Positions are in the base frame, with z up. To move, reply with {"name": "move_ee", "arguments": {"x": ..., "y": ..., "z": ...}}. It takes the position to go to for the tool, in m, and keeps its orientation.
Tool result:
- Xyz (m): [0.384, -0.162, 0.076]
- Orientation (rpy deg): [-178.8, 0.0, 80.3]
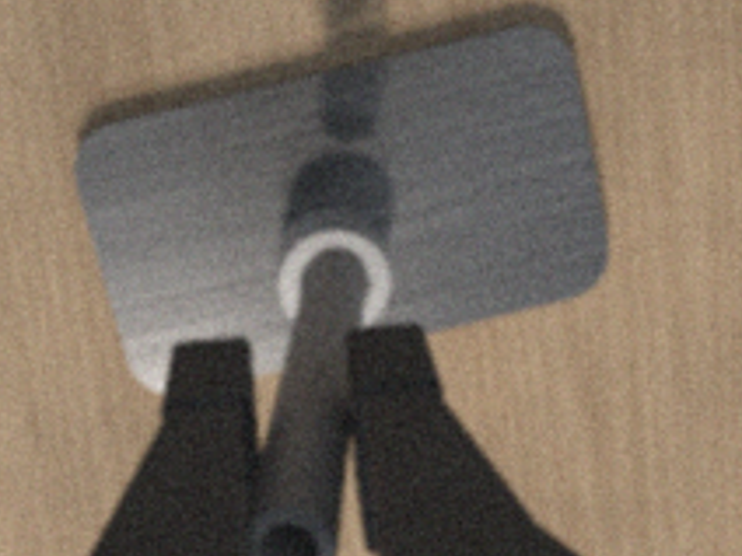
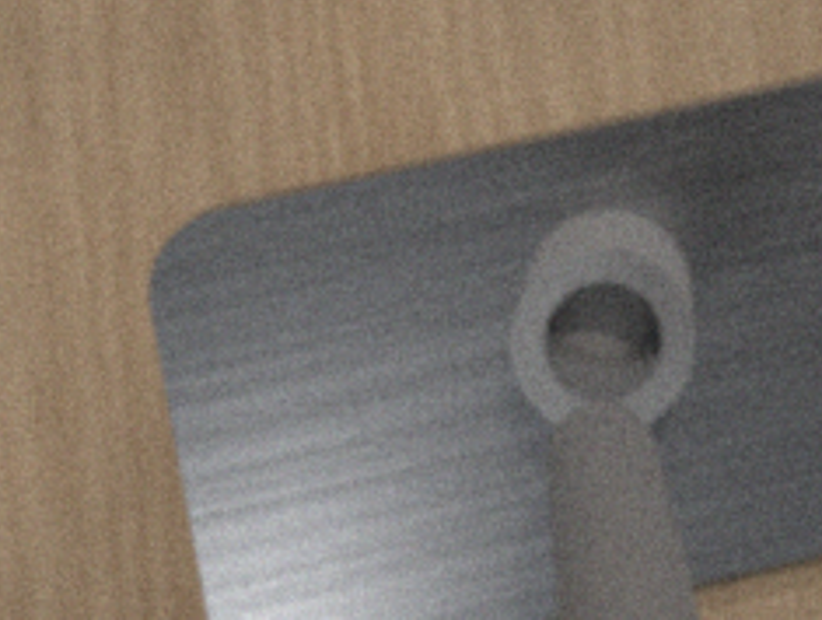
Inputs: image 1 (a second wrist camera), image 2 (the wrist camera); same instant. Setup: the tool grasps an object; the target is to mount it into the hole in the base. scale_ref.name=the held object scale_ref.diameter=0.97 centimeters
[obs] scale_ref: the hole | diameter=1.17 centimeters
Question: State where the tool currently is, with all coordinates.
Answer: [0.384, -0.162, 0.076]
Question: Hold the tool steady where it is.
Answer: {"name": "move_ee", "arguments": {"x": 0.384, "y": -0.162, "z": 0.076}}
